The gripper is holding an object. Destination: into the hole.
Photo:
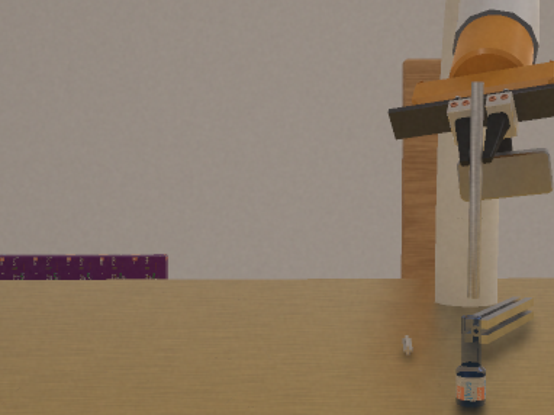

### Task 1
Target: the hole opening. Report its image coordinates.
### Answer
[471, 316]
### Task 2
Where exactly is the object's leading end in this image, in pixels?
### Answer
[473, 297]
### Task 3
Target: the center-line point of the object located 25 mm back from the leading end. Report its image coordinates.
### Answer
[474, 258]
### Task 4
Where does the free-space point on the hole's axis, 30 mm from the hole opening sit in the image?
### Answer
[472, 270]
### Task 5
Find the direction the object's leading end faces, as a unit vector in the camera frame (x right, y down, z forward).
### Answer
[-0.01, 1.00, 0.04]
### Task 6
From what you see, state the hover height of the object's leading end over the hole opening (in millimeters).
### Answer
12.1
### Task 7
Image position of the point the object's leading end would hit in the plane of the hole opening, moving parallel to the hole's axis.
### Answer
[473, 316]
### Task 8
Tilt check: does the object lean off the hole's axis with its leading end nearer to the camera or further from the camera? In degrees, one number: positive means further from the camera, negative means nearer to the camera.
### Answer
0
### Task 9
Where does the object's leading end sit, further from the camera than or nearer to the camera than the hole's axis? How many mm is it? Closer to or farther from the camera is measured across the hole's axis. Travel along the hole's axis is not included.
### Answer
Unclear from this view: somewhere between 13.0 mm nearer and 9.0 mm further. I'd look again from closer, or from another side.
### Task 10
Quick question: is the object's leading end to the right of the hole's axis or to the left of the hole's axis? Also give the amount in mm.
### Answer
1.1 mm right
